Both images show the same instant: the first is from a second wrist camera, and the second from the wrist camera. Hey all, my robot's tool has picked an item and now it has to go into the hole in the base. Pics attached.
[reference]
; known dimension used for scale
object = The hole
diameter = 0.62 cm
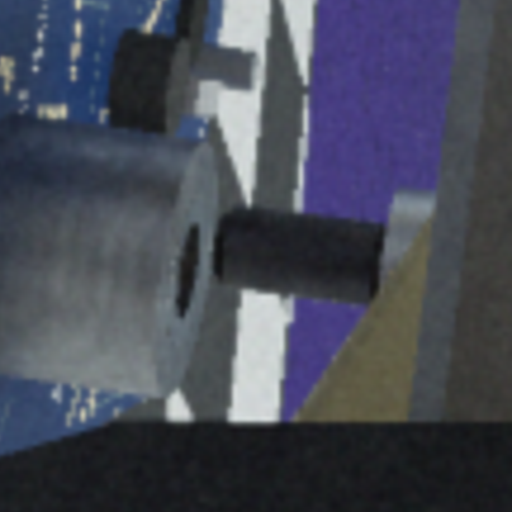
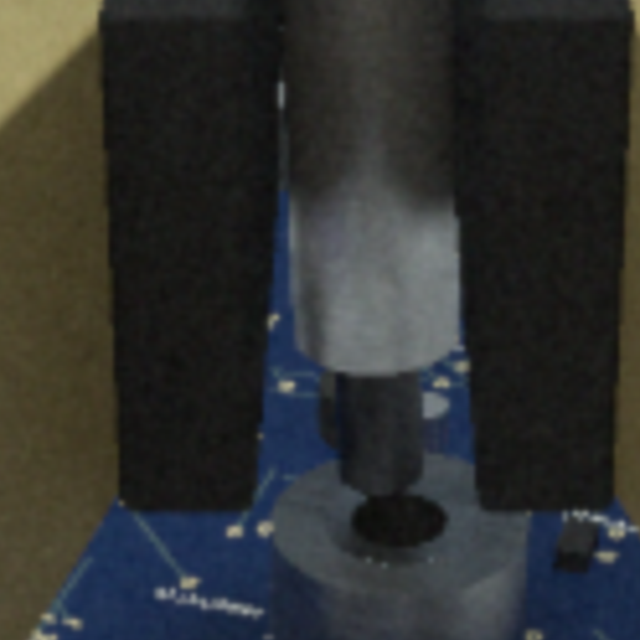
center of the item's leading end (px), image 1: (218, 244)
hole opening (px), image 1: (187, 270)
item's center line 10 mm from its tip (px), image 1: (374, 264)
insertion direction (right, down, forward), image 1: [-0.99, -0.15, -0.06]
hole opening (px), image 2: (399, 520)
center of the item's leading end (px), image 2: (381, 482)
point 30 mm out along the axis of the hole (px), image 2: (401, 89)
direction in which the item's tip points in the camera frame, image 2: [0.03, 0.93, 0.37]
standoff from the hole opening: 1.4 mm
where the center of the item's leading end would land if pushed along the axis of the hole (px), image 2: (381, 500)
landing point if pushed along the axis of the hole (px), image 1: (197, 241)

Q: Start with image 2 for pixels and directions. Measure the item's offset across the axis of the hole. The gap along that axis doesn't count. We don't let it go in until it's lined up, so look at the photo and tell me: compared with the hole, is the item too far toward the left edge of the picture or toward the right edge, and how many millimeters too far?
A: Toward the left edge, 1.2 mm

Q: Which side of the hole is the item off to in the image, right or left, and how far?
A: Left, 1.2 mm

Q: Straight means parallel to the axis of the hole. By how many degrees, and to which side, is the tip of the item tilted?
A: 2° to the right

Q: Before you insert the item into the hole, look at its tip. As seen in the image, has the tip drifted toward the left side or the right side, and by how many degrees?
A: The right side, 2 degrees
